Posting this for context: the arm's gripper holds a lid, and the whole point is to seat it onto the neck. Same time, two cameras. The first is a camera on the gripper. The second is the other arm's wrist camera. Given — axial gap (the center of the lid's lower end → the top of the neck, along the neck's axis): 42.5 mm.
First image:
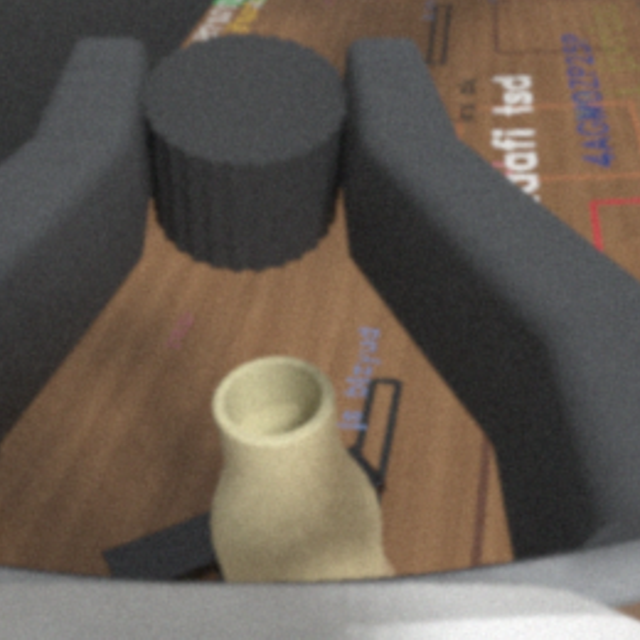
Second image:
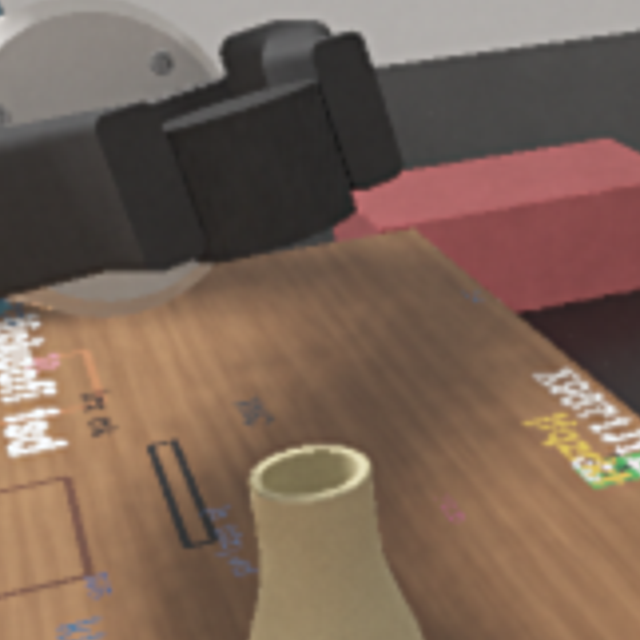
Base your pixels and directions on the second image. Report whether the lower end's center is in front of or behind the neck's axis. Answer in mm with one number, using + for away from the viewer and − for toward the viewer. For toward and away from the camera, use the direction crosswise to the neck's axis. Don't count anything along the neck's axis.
-1.8
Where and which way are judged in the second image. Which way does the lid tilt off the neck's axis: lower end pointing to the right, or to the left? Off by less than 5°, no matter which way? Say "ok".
right
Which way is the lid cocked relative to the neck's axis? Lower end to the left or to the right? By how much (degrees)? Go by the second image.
11° right
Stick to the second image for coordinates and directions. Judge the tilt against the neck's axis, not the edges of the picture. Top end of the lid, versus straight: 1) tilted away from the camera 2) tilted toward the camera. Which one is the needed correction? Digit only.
2
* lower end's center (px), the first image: (245, 201)
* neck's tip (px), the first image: (273, 398)
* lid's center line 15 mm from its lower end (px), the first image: (245, 124)
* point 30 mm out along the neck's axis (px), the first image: (251, 273)
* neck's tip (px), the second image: (309, 471)
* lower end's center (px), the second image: (277, 234)
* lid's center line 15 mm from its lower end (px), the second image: (244, 141)
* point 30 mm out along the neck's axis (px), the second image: (286, 305)
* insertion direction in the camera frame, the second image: [0.07, 0.90, 0.42]
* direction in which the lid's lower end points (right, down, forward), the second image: [0.28, 0.90, 0.33]
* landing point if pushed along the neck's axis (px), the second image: (310, 476)
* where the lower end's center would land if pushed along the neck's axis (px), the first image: (277, 390)
